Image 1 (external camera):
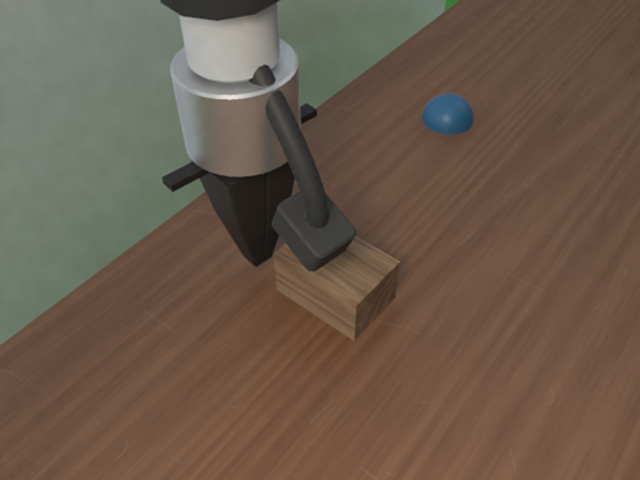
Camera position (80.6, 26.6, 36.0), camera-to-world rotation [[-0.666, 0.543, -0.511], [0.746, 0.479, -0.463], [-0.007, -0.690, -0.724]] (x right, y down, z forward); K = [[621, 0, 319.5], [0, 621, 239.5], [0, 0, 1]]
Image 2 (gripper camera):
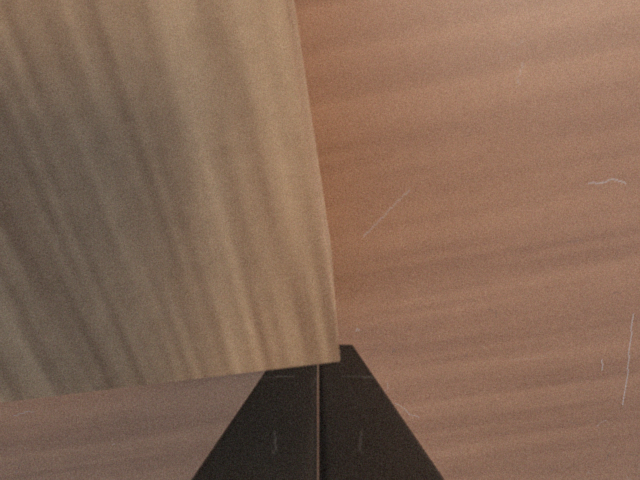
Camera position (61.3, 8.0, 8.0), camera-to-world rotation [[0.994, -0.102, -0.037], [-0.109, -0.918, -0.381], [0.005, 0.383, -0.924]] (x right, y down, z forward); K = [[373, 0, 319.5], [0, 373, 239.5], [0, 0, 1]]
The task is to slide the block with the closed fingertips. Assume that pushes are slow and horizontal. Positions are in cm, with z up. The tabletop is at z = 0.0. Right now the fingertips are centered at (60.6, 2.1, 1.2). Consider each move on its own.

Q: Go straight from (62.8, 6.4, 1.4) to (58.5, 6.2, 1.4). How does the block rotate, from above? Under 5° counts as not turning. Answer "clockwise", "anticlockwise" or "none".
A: clockwise

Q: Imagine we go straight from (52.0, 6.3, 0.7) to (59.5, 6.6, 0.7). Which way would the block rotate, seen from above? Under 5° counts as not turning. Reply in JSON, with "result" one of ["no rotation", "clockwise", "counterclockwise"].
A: {"result": "counterclockwise"}

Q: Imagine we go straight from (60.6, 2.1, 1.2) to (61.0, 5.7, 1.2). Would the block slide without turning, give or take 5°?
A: No.

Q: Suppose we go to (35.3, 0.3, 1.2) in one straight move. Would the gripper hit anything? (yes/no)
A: yes
